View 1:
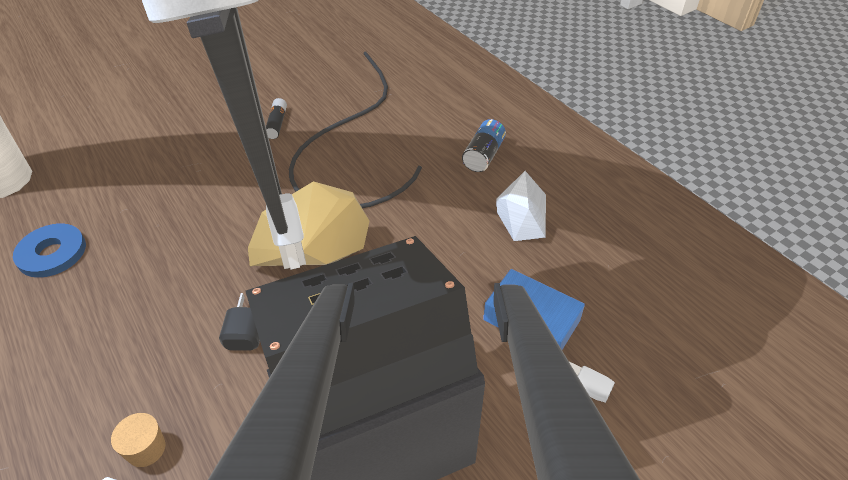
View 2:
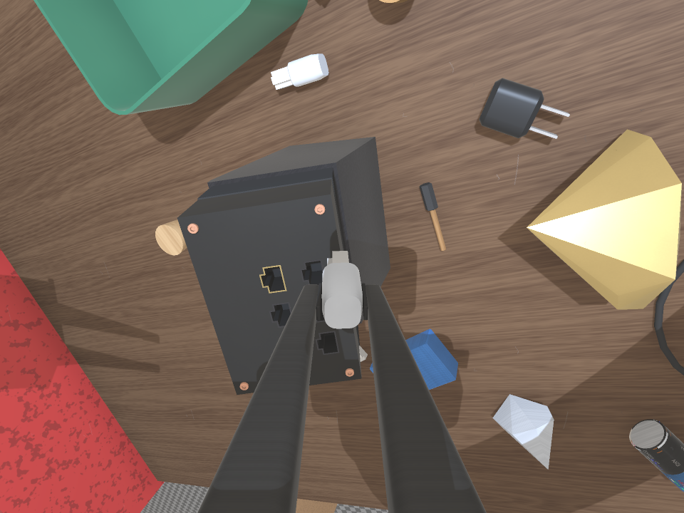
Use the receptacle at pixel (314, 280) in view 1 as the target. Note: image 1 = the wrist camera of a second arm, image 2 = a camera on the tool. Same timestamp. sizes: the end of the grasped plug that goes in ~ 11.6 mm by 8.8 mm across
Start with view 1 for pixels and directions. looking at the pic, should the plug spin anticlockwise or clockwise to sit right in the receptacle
anticlockwise
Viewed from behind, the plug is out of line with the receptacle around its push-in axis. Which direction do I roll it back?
Counterclockwise
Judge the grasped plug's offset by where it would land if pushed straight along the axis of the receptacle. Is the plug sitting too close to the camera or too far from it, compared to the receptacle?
Too far
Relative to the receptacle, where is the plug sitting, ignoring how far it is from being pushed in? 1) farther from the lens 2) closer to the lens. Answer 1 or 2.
1
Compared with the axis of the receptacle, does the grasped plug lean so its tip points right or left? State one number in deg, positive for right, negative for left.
-2
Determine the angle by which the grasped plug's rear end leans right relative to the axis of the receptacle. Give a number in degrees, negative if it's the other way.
2
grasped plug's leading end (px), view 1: (295, 264)
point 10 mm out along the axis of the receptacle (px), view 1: (309, 264)
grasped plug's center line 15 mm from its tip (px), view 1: (288, 239)
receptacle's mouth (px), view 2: (315, 273)
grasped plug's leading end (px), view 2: (339, 262)
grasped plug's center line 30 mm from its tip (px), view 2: (342, 299)
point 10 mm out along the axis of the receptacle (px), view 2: (313, 283)
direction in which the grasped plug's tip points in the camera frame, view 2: [-0.03, -0.43, 0.90]
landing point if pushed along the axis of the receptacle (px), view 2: (339, 256)
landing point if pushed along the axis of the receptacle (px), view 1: (297, 274)
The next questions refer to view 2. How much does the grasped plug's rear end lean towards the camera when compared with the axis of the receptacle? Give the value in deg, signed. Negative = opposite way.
-2
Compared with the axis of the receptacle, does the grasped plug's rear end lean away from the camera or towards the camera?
away
